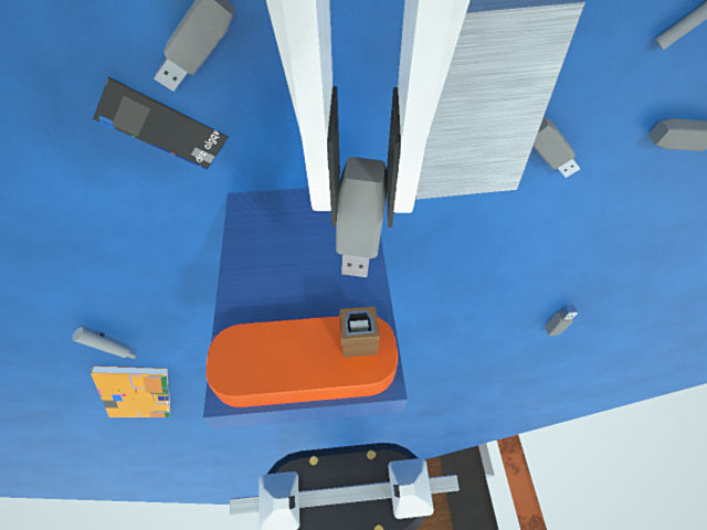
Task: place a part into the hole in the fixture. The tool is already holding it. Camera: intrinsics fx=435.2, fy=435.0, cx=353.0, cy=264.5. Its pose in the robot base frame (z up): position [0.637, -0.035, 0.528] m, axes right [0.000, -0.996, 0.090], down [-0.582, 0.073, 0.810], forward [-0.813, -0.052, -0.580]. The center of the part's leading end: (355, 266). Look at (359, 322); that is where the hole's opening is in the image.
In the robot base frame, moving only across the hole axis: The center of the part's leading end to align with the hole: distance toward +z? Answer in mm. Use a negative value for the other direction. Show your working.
Move to the right ≈ 1.5 mm, along [0.00, -0.99, 0.11]
Move away from the viewer ≈ -6.3 mm, along [0.00, -0.11, -0.99]
z: 1.5 × 0.11 + -6.3 × -0.99 = 6.4 mm
Final answer: 6.4
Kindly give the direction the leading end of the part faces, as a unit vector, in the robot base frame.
[-1.00, 0.05, 0.00]
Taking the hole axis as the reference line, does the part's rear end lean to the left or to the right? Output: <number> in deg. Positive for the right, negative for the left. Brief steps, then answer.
Leading end at (355, 266)
30 mm back along its center line: (362, 200)
If it were straight, that would be at (356, 201)
The difference has a component of 5.8 px to the right
At about 3.77 px/mm, that's 5.8 / 3.77 = 1.5 mm
Its rear end leans asin(1.5 / 30) = 3° that way, so its leading end points to the left
Final answer: 3
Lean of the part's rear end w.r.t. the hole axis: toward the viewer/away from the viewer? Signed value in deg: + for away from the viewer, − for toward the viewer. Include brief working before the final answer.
If it were straight, the part would be seen about 35° from end-on
It's seen about 36° from end-on
Its rear end leans 36 - 35 = 1° away from the viewer, so its leading end points toward the viewer
Final answer: 1
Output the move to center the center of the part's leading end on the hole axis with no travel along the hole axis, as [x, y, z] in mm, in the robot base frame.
[0.0, -0.8, 6.4]
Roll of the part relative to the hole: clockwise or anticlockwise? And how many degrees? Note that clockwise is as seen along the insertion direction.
clockwise, 13°
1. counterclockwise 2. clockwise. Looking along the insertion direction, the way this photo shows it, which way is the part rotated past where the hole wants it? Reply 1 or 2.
2
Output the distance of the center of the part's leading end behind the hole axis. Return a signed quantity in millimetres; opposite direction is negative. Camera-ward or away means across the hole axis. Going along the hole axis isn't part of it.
6.3
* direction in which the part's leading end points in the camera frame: [-0.05, 0.59, 0.81]
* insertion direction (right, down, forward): [0.00, 0.58, 0.81]
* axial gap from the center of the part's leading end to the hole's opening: 25.8 mm
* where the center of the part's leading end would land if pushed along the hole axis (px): (355, 307)
